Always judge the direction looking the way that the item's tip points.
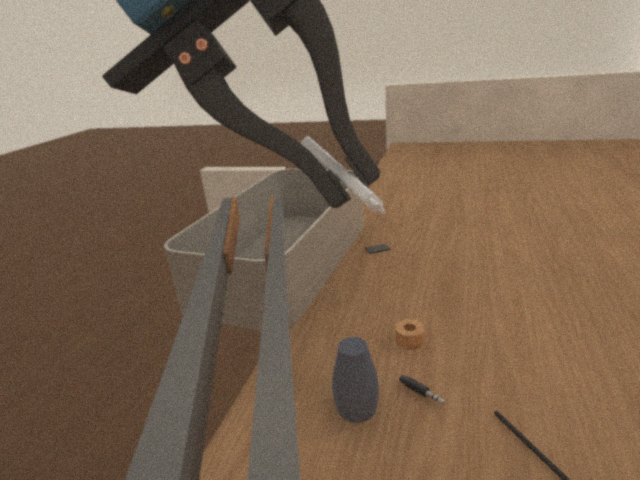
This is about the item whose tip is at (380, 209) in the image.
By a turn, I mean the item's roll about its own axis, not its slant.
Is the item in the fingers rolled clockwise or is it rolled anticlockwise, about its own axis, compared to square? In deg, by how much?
6.9 degrees clockwise
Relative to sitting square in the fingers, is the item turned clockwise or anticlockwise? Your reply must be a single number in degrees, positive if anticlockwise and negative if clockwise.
-6.9
